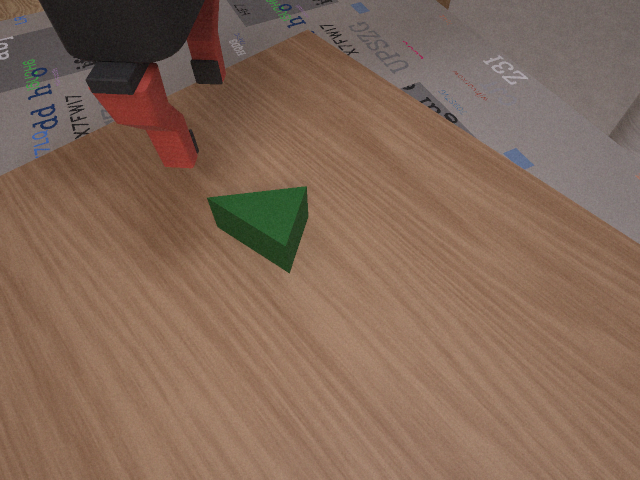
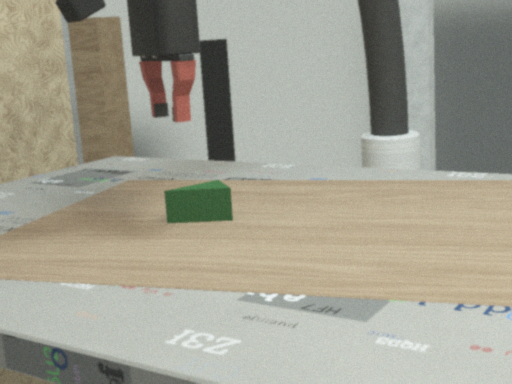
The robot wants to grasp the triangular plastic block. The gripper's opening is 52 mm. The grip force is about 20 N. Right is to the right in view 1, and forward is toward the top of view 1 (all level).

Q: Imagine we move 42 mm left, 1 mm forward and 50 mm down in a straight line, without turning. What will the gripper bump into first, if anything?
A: Nothing
